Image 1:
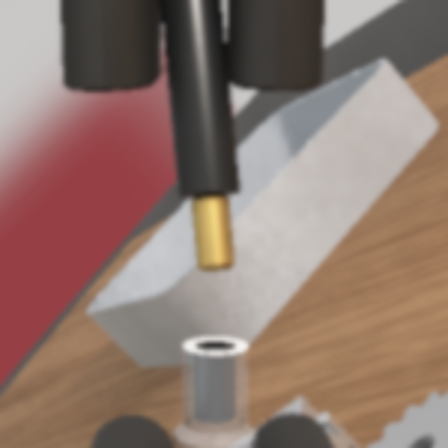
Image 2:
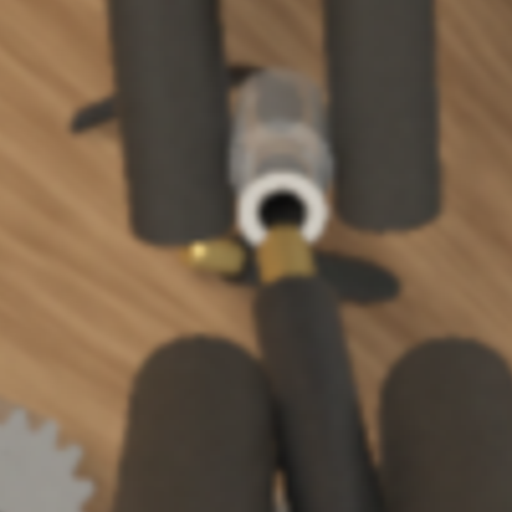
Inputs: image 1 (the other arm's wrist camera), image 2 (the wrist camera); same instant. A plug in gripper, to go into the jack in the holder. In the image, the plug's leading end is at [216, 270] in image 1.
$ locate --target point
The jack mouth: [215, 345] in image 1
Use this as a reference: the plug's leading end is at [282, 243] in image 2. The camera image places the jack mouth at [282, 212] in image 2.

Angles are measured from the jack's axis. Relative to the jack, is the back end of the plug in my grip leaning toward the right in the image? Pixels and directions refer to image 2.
Yes
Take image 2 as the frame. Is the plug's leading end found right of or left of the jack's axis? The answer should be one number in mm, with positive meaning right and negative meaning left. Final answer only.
-0.1
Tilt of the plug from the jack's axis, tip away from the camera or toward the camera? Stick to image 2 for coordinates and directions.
toward
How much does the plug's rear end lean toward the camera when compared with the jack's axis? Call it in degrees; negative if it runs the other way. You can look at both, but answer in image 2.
-13
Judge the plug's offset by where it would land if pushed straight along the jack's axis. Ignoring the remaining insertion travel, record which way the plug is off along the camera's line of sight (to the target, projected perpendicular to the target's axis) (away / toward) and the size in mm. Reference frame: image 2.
Toward, 1.3 mm
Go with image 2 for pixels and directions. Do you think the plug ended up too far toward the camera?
Yes
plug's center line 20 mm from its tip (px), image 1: [203, 133]
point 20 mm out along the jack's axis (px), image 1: [216, 211]
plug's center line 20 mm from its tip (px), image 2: [306, 364]
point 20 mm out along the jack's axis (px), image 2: [284, 287]
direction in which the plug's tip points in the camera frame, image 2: [-0.15, -0.71, 0.69]
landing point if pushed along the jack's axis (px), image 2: [281, 202]
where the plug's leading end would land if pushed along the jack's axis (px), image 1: [216, 348]
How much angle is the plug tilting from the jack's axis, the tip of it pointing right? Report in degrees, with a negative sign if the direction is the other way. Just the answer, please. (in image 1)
6
